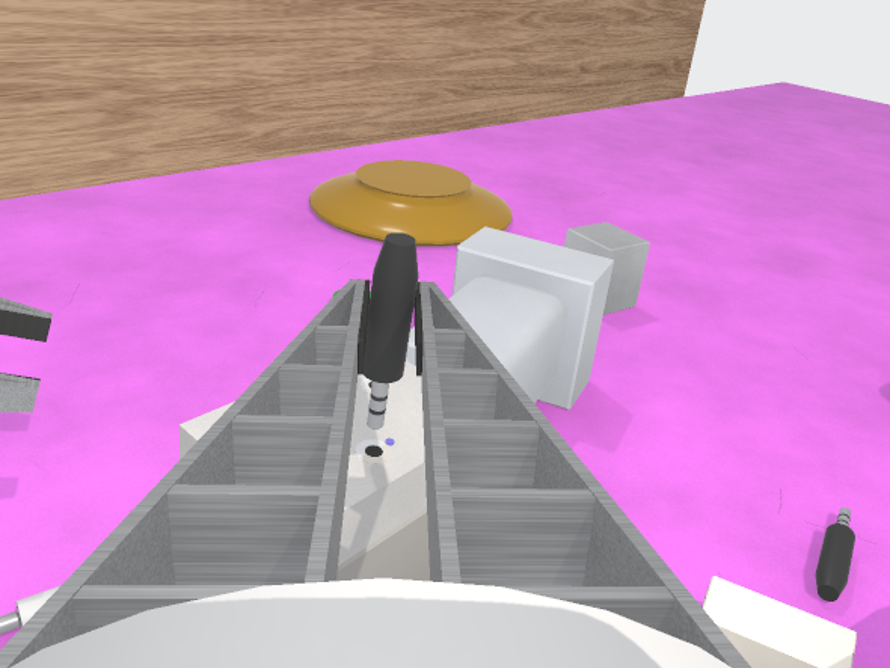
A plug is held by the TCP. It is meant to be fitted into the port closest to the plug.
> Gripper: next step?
It's lined up and straight, so guide it straight in.
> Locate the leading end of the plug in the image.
(374, 426)
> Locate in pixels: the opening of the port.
(373, 451)
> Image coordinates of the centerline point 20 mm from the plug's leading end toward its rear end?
(385, 346)
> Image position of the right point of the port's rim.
(382, 452)
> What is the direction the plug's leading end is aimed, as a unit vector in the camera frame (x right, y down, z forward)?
[-0.16, 0.86, 0.49]
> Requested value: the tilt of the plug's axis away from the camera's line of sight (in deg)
52.2
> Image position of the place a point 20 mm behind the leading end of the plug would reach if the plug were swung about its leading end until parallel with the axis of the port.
(385, 346)
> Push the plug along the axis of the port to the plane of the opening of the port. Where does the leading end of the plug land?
(371, 452)
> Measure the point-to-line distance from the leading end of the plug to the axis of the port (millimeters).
0.7
